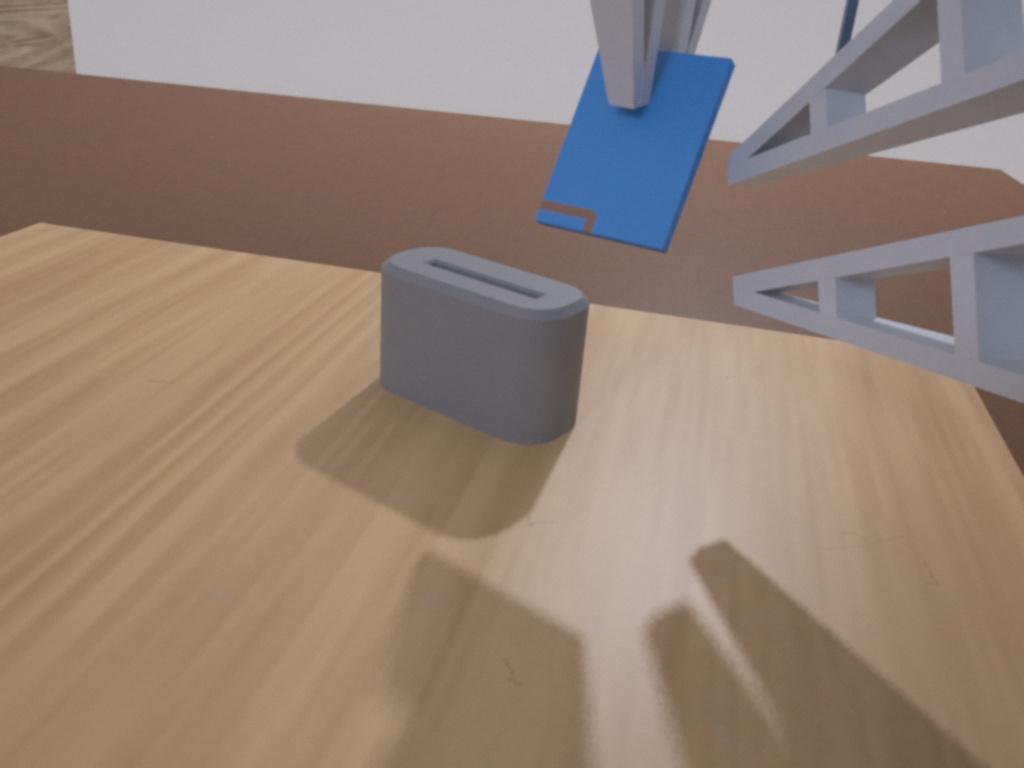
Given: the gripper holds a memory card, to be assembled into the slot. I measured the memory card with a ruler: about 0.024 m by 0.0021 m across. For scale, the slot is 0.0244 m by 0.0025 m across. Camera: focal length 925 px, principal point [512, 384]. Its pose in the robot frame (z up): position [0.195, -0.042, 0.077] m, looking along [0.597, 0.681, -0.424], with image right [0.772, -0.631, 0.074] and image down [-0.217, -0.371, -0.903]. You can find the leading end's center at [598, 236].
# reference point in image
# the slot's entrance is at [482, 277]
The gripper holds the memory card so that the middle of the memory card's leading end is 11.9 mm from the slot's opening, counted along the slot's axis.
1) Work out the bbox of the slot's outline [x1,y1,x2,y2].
[426, 260, 543, 297]
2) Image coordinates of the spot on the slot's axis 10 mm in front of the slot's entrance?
[486, 222]
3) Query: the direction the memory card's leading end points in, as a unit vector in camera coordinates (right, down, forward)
[-0.35, 0.94, -0.03]
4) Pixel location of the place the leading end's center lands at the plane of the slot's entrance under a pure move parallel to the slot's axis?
[590, 305]
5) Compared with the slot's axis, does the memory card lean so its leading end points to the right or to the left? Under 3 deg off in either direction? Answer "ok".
Left
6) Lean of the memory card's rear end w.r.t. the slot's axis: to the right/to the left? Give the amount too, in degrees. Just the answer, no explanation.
Right, 15.2 deg
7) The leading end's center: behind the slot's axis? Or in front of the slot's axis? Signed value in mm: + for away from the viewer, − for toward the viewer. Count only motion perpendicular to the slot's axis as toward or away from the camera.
-9.5
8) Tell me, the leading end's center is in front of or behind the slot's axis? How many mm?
In front, 9.5 mm
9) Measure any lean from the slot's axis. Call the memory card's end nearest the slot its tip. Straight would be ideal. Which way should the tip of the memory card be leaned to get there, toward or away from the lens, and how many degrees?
Away from the lens, 27.1°
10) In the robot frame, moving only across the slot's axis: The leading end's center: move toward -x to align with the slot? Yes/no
Yes
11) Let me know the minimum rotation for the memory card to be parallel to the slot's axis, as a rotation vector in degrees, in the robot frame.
[9, -29, 0]
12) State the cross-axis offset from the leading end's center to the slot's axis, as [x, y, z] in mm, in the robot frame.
[-7.5, 19.7, 0.0]
